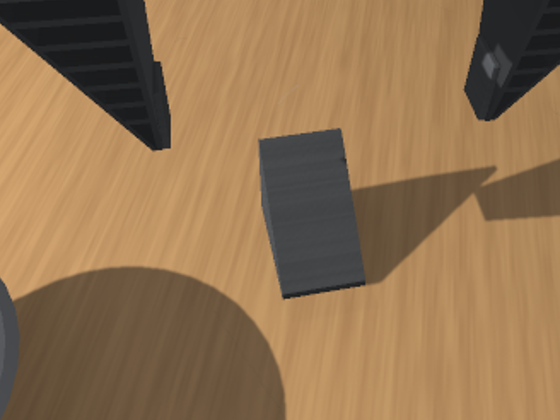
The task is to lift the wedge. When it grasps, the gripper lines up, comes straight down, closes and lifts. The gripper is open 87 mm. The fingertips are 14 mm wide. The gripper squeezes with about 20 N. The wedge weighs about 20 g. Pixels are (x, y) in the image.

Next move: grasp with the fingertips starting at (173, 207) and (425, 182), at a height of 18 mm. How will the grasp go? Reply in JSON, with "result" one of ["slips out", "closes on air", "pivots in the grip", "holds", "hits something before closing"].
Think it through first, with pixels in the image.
Way in: clear.
The fingers overlap it by 14 mm from their tips.
Width at the pads: 28 mm
Once gripped, the pads press on it head-on.
Weight: about 20 g
Center of mass: (307, 209), 2 mm horizontally from the middle of where it's gripped
The pads can hold that.
Answer: {"result": "holds"}
